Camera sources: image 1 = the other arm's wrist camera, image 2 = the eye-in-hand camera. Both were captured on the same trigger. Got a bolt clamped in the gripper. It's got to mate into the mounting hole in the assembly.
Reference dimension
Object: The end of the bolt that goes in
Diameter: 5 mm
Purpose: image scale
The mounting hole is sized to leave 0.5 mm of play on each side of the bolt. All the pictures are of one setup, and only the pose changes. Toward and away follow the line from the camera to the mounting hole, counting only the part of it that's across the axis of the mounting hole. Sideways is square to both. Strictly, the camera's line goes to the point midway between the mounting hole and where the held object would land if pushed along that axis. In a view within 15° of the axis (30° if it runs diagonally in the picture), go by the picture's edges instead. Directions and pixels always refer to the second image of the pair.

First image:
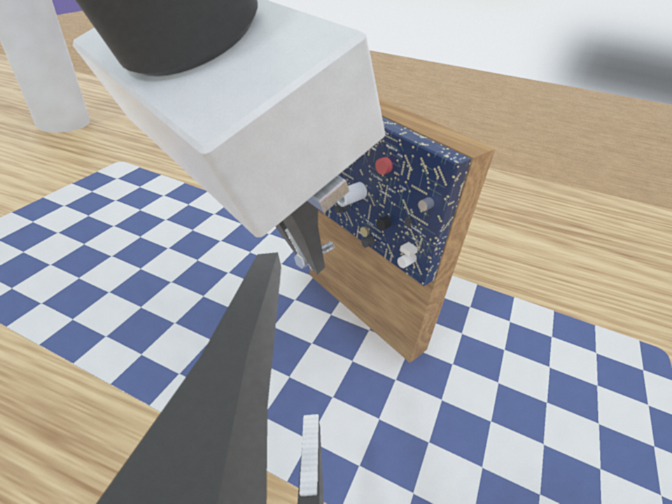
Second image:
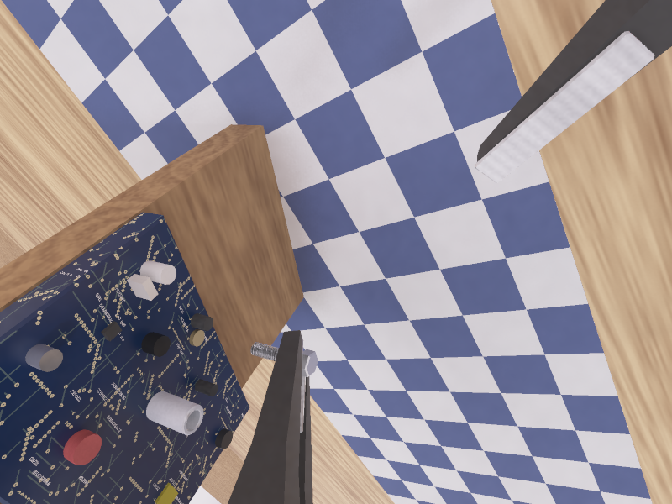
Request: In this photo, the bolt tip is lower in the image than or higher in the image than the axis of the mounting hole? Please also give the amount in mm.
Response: 27.9 mm higher
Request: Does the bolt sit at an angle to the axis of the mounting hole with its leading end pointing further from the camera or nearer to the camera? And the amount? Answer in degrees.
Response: 3 degrees further
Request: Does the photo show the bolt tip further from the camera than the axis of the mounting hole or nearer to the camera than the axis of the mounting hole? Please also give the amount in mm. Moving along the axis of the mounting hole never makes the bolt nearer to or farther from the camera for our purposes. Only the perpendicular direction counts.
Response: 14.6 mm further
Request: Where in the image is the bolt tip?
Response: x=254, y=348
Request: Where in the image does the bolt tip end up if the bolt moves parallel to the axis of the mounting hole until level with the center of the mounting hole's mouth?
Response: x=249, y=346
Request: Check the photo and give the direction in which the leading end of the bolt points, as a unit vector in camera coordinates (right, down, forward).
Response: [-0.89, -0.12, 0.43]

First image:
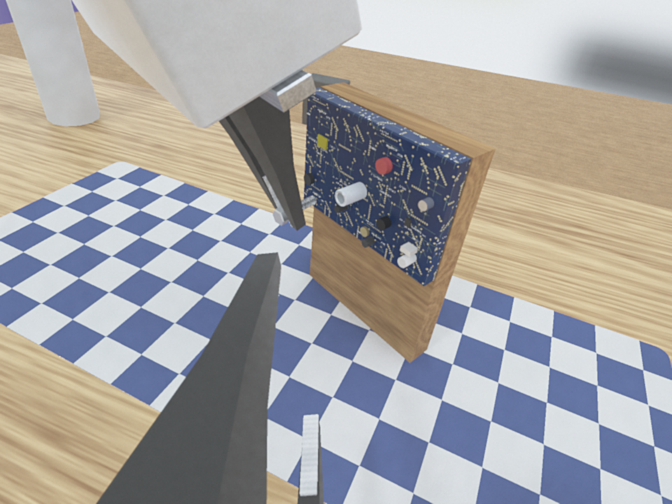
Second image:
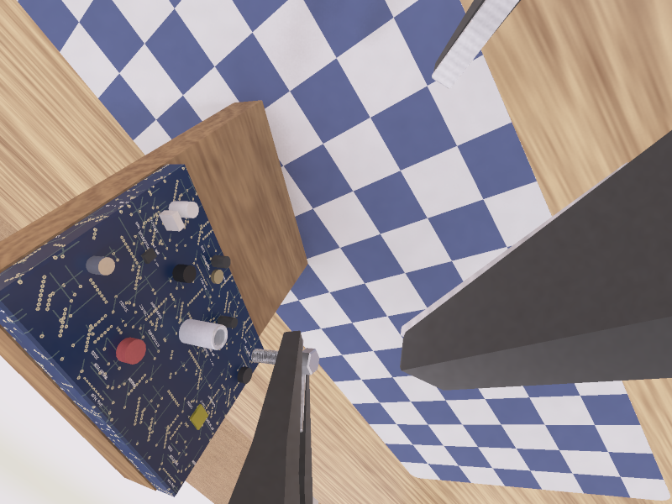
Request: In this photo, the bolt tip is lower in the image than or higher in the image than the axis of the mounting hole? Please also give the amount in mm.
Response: 3.7 mm lower
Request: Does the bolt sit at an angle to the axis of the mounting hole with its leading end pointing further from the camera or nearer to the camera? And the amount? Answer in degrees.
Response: 3 degrees further
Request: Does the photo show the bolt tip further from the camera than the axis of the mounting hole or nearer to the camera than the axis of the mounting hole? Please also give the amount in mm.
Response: 6.8 mm further
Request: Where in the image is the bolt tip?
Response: x=255, y=355
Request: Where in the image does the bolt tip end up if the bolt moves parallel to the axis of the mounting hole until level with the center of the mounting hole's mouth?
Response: x=228, y=349
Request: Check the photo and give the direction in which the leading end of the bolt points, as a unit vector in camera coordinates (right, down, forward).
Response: [-0.91, 0.02, 0.42]

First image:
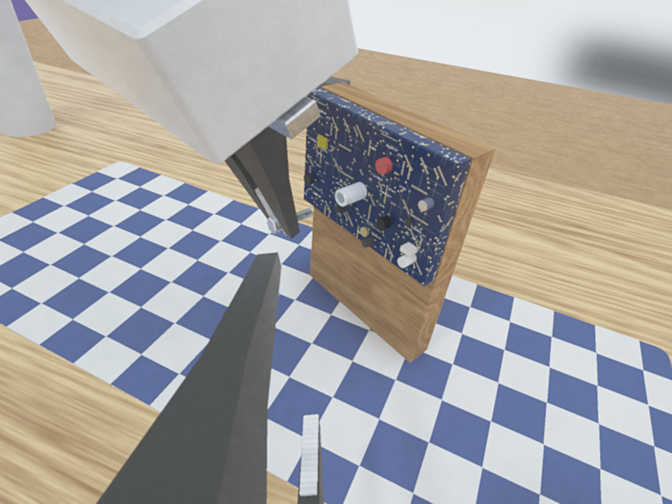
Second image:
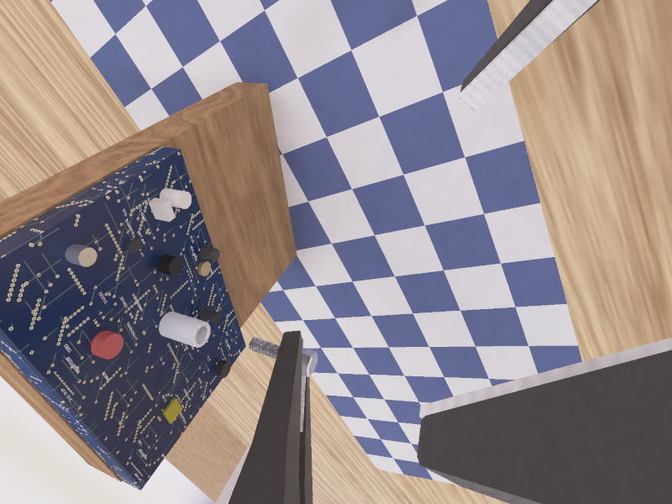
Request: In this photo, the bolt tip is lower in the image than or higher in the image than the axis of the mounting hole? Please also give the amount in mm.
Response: 2.5 mm higher
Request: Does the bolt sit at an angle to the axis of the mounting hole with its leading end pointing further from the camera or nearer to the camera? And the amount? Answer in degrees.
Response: 2 degrees nearer
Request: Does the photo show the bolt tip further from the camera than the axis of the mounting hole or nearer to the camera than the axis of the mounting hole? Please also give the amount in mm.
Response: 9.5 mm further
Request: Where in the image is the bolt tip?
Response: x=252, y=343
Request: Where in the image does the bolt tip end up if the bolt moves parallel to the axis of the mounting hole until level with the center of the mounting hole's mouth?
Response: x=219, y=332
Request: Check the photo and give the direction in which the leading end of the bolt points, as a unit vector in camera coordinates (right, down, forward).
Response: [-0.92, -0.22, 0.32]

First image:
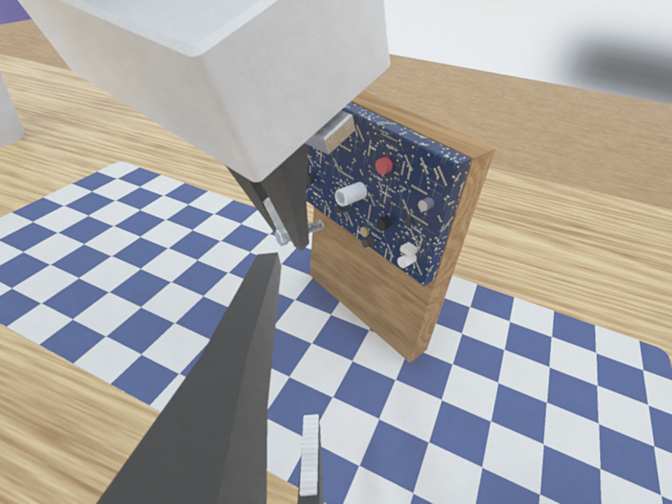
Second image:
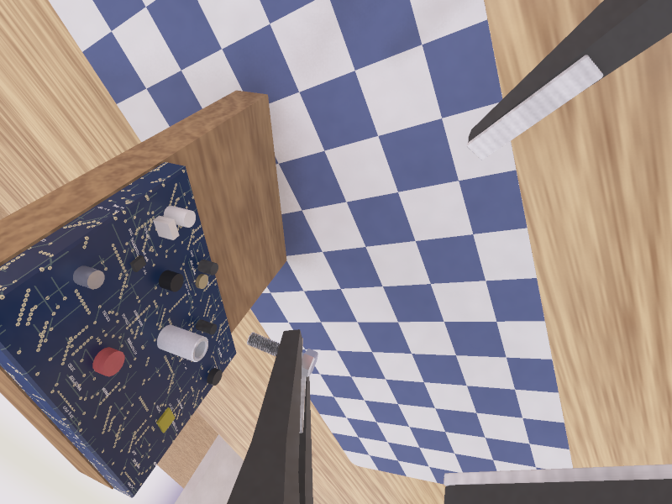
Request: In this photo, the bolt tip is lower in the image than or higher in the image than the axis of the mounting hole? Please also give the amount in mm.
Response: 9.4 mm higher
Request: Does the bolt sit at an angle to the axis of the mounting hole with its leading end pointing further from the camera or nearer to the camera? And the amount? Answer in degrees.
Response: 8 degrees nearer
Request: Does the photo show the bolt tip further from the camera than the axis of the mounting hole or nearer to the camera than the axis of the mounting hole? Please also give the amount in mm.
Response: 0.6 mm further
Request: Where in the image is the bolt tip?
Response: x=250, y=338
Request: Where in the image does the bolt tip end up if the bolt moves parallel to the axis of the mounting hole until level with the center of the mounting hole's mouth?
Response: x=212, y=325
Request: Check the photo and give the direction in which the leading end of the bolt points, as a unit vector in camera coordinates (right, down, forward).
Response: [-0.93, -0.33, 0.18]
